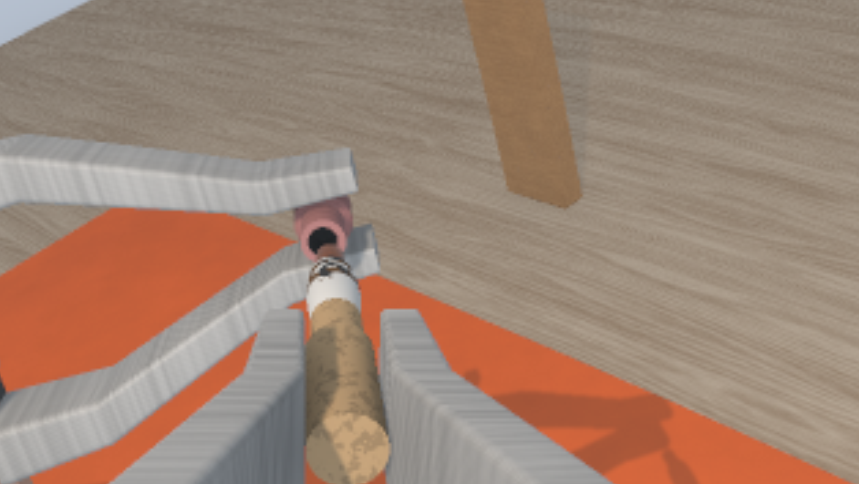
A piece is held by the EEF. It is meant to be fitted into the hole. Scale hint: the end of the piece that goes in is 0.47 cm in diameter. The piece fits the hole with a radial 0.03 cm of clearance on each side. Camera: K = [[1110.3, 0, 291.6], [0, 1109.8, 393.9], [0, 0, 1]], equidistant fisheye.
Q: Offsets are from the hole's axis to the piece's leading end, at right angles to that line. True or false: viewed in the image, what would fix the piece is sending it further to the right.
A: False

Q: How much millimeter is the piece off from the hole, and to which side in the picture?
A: 1 mm to the right

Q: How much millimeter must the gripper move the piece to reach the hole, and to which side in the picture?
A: 1 mm to the left
